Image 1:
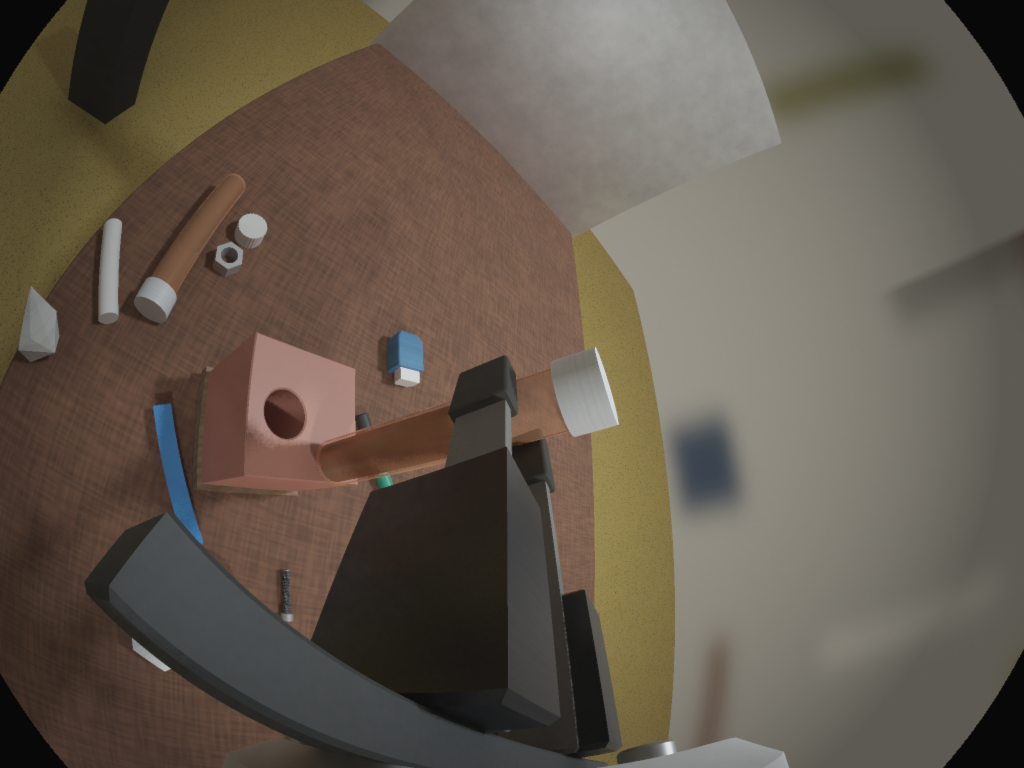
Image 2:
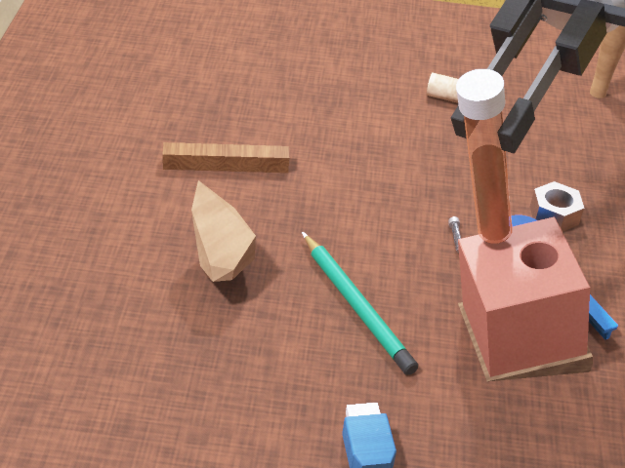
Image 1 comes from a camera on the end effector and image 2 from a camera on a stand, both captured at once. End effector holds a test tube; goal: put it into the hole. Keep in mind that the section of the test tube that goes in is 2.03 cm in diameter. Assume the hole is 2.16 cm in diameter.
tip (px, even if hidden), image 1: (332, 463)
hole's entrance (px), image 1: (285, 413)
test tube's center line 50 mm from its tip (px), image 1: (421, 439)
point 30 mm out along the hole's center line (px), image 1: (325, 397)
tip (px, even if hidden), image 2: (495, 231)
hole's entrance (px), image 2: (539, 254)
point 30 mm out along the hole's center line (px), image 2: (539, 218)
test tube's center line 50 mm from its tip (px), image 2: (489, 174)
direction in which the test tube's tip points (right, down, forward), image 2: [0.19, 0.65, 0.74]
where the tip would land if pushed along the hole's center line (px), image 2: (495, 239)
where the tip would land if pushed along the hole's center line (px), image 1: (323, 464)
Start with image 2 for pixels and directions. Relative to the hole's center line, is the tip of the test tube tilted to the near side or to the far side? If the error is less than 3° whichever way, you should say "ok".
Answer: far side
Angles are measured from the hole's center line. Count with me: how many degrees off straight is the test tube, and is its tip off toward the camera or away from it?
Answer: 4 degrees, away from the camera.
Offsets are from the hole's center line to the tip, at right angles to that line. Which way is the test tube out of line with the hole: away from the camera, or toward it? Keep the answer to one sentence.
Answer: It is out of line away from the camera.
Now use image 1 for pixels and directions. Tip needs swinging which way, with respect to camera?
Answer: Away from the camera.
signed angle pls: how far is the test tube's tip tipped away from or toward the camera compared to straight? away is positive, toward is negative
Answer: -4°
